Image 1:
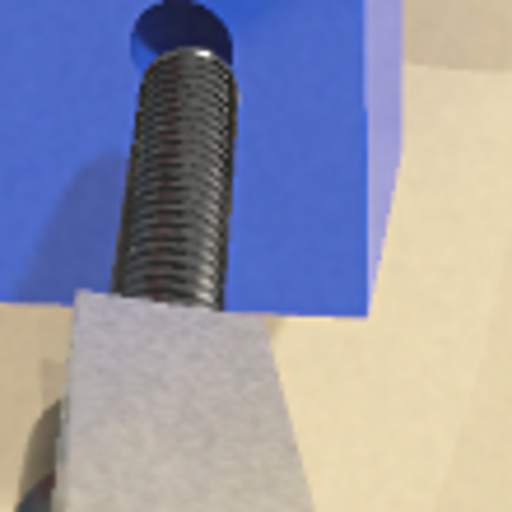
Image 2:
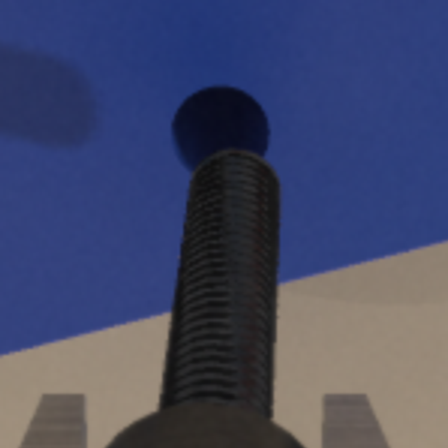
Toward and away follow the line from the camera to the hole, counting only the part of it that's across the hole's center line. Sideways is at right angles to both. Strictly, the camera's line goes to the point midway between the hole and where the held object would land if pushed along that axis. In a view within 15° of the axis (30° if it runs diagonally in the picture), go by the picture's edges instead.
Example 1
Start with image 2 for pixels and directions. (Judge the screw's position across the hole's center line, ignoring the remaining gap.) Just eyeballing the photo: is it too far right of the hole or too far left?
It's too far right.

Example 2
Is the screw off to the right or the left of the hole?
It's off to the right.

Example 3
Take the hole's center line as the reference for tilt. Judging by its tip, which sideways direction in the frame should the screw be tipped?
Left

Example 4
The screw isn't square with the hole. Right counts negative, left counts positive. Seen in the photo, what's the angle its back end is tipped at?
3°

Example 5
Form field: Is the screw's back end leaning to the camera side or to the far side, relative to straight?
The back end leans 8° to the far side.

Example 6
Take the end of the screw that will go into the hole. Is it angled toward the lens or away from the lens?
Toward the lens

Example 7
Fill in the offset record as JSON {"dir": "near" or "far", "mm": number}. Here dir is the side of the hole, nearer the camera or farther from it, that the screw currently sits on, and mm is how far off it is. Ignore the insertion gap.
{"dir": "far", "mm": 2.7}

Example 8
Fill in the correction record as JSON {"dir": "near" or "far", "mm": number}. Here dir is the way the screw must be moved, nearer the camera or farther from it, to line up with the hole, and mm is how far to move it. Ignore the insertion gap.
{"dir": "near", "mm": 2.7}

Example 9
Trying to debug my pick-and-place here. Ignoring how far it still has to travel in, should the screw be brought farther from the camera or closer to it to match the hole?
Closer
